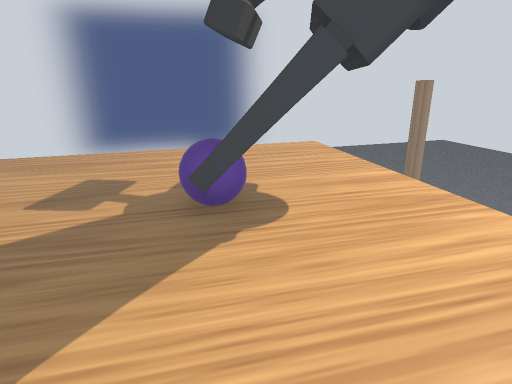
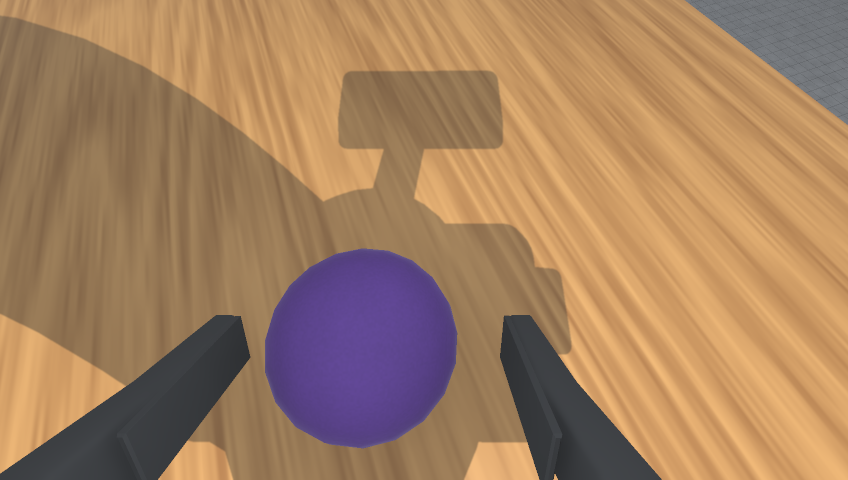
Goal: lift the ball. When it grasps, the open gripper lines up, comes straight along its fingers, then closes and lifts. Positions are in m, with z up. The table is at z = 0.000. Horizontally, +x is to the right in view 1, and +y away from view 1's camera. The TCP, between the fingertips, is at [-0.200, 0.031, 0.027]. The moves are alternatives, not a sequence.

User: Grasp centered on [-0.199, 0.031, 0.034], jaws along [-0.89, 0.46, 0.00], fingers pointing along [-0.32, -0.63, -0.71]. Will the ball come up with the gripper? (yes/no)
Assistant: yes

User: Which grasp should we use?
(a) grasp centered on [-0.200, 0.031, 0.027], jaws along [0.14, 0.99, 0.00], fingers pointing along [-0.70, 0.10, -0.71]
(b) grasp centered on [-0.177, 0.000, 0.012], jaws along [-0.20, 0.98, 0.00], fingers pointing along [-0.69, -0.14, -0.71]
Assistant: (a)

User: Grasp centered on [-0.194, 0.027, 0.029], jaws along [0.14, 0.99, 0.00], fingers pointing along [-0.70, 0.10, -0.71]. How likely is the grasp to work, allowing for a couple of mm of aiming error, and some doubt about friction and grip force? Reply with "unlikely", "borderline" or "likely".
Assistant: likely

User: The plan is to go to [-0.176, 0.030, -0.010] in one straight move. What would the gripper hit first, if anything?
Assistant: The table

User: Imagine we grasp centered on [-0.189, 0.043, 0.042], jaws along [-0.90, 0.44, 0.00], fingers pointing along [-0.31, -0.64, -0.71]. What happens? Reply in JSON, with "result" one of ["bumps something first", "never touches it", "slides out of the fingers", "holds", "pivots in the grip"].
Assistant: {"result": "slides out of the fingers"}

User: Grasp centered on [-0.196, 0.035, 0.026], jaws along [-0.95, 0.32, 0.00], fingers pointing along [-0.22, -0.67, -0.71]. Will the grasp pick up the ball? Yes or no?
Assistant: Yes
